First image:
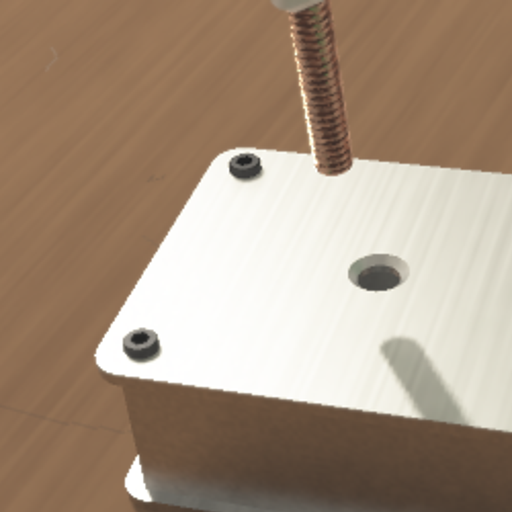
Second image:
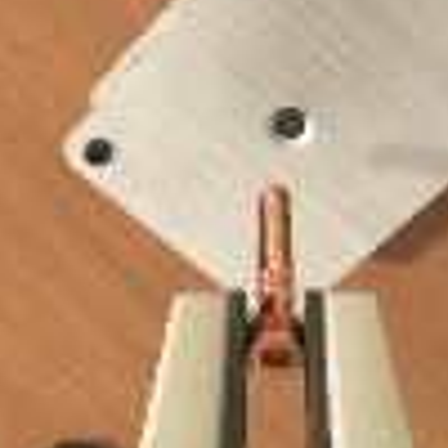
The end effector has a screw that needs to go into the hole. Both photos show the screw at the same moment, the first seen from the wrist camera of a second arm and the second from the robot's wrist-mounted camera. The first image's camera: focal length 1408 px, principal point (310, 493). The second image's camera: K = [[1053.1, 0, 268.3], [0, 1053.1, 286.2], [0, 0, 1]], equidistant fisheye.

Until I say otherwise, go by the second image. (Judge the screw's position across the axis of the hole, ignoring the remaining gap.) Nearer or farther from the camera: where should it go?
nearer

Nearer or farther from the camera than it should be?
farther

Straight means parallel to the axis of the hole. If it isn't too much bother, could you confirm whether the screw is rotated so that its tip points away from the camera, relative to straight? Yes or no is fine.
No

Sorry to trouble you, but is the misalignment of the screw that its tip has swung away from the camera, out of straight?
No

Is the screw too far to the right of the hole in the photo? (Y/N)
N

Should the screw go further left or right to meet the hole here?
right

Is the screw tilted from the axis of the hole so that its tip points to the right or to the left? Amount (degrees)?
Left, 3°

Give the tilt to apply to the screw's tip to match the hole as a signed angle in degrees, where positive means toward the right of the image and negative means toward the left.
+3°
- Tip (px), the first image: (334, 164)
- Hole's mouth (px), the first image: (378, 272)
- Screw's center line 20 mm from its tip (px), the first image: (311, 21)
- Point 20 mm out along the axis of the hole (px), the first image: (372, 139)
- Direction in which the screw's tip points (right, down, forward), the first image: [0.14, 0.63, 0.76]
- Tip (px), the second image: (274, 197)
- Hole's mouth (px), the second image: (289, 126)
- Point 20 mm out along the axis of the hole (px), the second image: (285, 179)
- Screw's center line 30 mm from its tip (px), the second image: (275, 323)
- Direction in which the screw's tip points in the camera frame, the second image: [0.00, -0.61, 0.79]
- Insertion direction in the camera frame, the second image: [0.05, -0.53, 0.85]
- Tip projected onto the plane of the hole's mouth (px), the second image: (279, 150)
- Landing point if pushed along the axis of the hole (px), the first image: (342, 276)

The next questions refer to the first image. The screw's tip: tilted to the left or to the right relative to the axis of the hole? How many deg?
Right, 4°

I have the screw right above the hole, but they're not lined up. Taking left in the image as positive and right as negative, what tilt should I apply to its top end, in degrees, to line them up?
-4°
